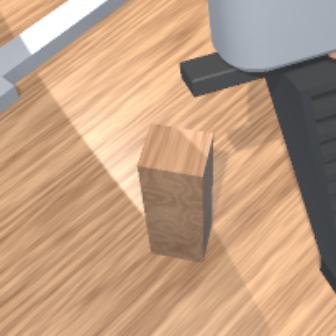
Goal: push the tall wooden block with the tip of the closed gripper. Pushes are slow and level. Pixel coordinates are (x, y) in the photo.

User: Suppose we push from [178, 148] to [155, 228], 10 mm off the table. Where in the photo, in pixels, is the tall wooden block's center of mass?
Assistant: [179, 199]

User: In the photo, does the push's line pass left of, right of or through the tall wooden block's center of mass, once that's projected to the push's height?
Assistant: Left of it

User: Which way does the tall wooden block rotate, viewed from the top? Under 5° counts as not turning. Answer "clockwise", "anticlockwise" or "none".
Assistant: anticlockwise
